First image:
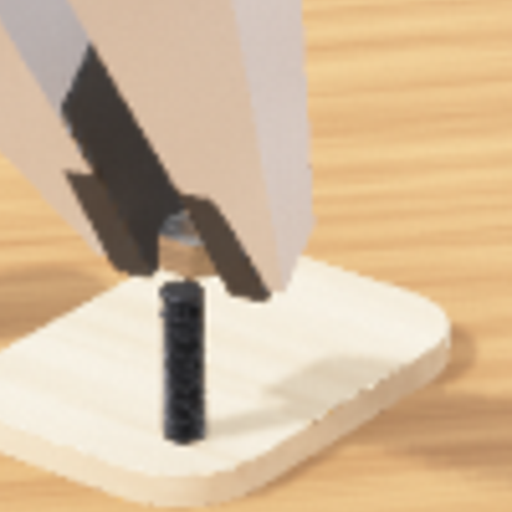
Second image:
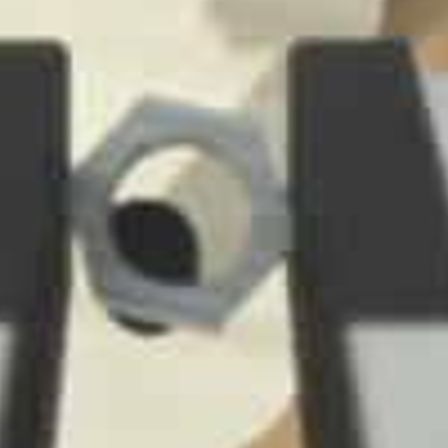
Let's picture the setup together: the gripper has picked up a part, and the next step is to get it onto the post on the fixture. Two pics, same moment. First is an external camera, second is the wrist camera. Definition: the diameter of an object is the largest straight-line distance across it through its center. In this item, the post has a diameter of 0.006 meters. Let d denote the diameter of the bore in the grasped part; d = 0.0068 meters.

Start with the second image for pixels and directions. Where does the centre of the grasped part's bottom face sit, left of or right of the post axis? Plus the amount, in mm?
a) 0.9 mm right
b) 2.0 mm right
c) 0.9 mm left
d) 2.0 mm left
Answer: b
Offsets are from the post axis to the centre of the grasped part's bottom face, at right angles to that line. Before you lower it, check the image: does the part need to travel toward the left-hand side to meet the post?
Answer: Yes
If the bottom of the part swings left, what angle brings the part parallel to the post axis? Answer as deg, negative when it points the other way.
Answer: +2
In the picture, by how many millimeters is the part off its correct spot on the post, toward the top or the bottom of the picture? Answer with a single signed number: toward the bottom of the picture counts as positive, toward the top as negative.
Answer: -1.4 mm
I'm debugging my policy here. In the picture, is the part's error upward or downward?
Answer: Upward
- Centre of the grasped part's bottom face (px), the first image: (200, 263)
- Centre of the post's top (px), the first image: (182, 288)
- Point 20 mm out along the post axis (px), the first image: (180, 145)
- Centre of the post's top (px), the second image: (141, 256)
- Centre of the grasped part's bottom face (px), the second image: (182, 220)
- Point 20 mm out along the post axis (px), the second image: (133, 215)
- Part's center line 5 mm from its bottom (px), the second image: (178, 209)
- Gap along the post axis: 3.3 mm
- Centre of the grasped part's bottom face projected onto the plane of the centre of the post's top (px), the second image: (181, 226)
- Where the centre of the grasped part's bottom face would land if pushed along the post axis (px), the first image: (201, 286)
